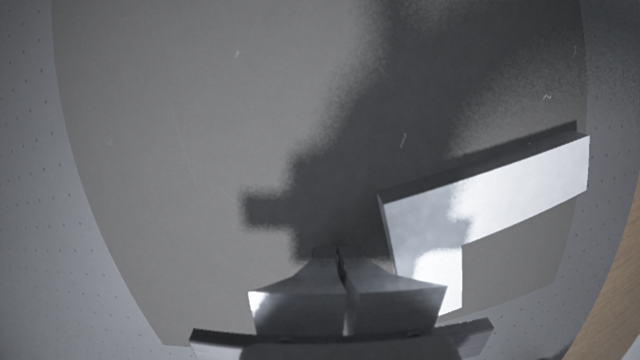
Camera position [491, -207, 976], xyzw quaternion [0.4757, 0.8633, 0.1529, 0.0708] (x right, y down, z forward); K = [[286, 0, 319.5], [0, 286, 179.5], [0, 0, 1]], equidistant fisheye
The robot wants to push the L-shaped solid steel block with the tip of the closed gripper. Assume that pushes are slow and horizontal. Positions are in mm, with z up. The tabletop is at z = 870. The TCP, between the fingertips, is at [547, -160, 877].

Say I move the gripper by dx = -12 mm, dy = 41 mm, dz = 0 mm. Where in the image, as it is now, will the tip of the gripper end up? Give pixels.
[423, 278]

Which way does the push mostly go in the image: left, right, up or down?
right

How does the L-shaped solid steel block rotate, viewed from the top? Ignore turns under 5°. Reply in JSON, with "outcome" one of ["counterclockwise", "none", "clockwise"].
{"outcome": "counterclockwise"}
